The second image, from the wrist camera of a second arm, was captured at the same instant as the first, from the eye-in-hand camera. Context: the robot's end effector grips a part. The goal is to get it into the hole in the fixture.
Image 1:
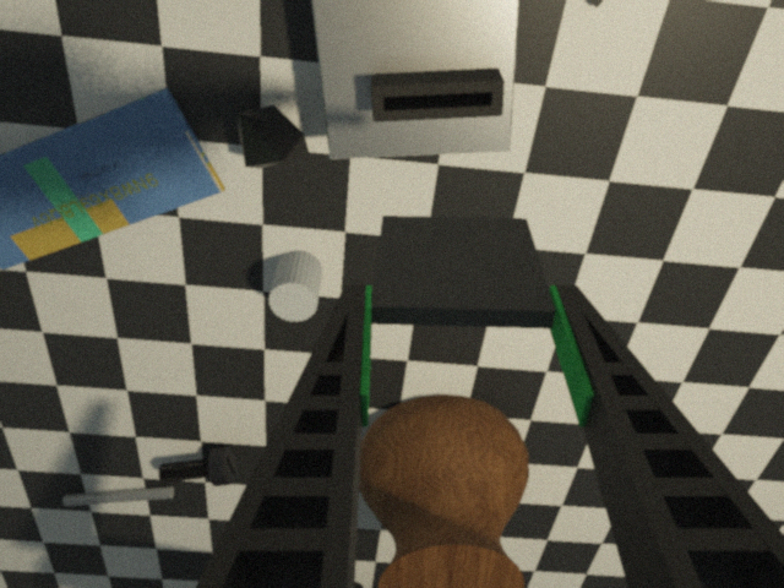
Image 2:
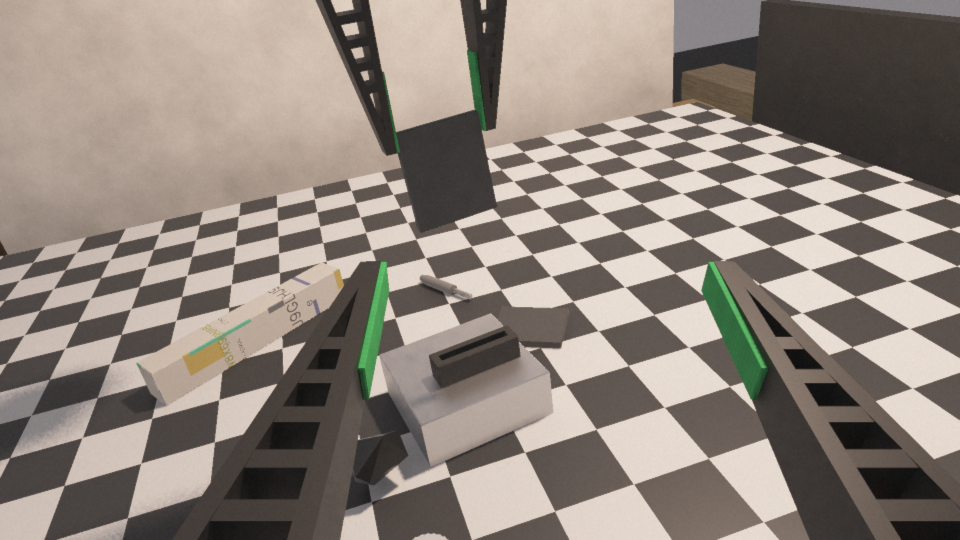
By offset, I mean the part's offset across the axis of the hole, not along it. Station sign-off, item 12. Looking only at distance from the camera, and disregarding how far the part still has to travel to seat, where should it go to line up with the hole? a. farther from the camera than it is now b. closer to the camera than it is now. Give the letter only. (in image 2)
a

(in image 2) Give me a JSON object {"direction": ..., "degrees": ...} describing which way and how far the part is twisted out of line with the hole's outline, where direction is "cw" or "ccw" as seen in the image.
{"direction": "cw", "degrees": 3}

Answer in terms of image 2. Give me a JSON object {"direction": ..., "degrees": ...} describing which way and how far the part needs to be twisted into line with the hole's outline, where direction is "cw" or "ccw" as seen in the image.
{"direction": "ccw", "degrees": 3}

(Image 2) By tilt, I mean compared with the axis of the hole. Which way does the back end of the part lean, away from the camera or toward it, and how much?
Away from the camera, 4 degrees.

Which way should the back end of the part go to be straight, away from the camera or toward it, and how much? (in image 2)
Toward the camera, 4 degrees.

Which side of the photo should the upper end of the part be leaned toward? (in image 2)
The right.

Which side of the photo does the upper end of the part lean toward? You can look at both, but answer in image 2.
The left.

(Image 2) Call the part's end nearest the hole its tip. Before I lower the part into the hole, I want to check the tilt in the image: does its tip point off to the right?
Yes

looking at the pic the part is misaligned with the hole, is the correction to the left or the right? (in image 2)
to the left

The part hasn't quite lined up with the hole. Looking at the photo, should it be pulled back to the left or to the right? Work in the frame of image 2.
It should be pulled back to the left.
